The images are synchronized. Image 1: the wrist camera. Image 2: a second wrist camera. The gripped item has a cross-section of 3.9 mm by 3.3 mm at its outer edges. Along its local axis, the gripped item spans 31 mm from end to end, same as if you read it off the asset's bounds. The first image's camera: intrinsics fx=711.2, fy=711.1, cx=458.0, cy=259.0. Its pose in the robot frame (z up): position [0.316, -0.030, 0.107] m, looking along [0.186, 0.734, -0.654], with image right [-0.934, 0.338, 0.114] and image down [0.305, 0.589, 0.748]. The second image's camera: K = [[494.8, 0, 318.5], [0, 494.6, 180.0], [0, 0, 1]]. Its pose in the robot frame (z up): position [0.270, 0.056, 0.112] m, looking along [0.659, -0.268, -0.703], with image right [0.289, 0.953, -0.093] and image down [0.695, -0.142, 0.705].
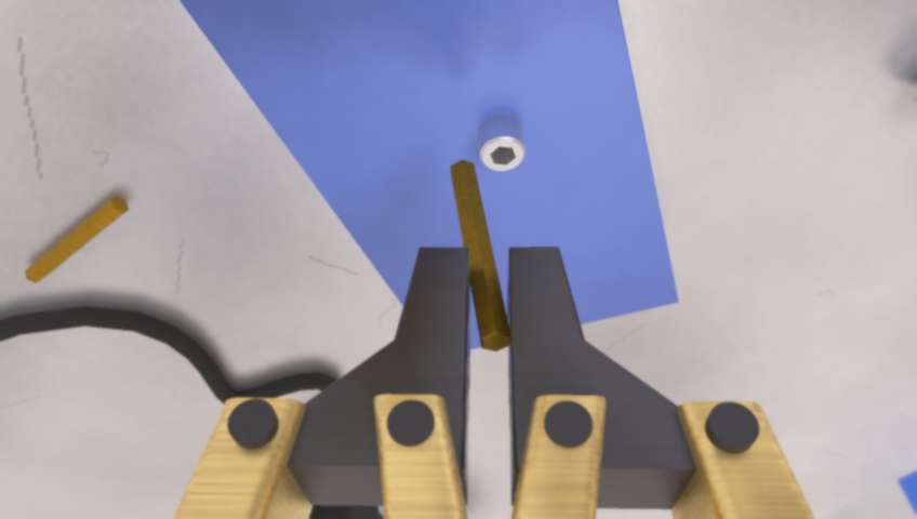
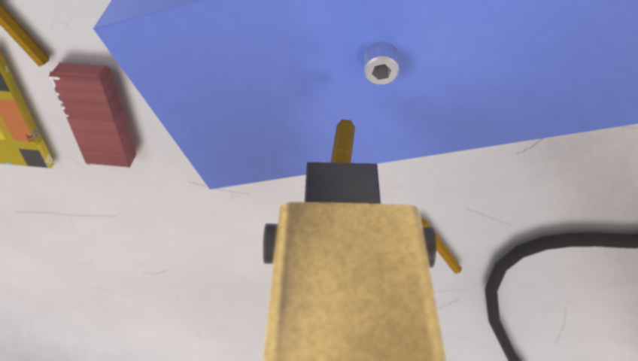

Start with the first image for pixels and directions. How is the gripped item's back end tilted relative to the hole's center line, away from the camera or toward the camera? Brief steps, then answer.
If it were straight, the gripped item would be seen about 43° from end-on
It's seen about 40° from end-on
Its back end leans 43 - 40 = 3° toward the camera, so its tip points away from the camera
Answer: toward

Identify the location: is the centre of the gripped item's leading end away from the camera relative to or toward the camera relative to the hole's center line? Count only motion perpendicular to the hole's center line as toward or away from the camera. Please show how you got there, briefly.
The first image: tip at (462, 168), hole at (502, 155)
The second image: tip at (345, 125), hole at (381, 72)
Let g be the gap along the axis, d the offset away from the first image's camera, and s the offset to the right in the first image
s ≈ -6.2 mm
In the first image it looks 1.1 mm out along the axis: 0.68 g + 0.74 d + 0.03 s = 1.1
In the second image it looks -7.5 mm across the axis (right is positive): 1.0 d + 0.06 s = -7.5
Solving: g = 9.6 mm, d = -7.1 mm
Answer: toward

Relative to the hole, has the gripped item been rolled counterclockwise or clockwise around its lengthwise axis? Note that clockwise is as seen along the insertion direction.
clockwise
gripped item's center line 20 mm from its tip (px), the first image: (482, 273)
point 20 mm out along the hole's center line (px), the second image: (382, 139)
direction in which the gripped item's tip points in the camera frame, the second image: [0.13, -0.70, 0.71]
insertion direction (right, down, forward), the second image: [0.07, -0.76, 0.65]
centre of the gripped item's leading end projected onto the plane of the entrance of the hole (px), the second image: (347, 95)
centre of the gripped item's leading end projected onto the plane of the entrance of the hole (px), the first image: (459, 124)

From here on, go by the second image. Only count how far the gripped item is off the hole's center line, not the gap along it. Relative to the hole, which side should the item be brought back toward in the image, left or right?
Right

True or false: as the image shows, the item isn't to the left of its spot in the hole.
False
